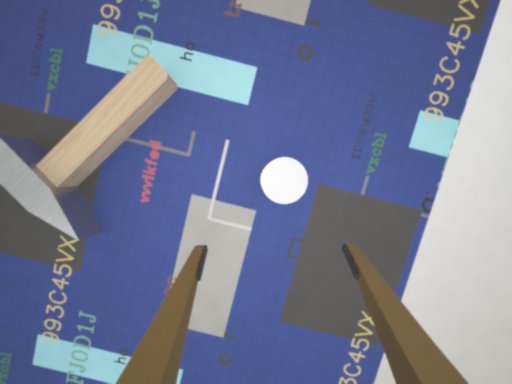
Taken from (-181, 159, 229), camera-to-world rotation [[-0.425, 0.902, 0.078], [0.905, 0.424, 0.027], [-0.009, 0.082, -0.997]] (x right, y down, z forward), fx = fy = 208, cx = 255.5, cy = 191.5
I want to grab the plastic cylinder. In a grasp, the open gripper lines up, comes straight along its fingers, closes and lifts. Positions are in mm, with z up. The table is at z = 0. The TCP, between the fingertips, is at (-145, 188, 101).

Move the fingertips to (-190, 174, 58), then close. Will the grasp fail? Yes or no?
No

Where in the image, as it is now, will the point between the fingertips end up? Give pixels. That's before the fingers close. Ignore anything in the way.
(279, 172)

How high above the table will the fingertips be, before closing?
58 mm

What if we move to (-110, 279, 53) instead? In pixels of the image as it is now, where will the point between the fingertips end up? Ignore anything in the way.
(345, 305)

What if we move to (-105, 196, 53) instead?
(258, 270)

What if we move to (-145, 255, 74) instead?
(350, 270)

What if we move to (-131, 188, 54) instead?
(263, 242)

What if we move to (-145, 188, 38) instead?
(269, 223)

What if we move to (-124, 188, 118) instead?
(260, 289)

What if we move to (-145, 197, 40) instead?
(278, 228)

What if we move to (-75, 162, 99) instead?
(193, 322)
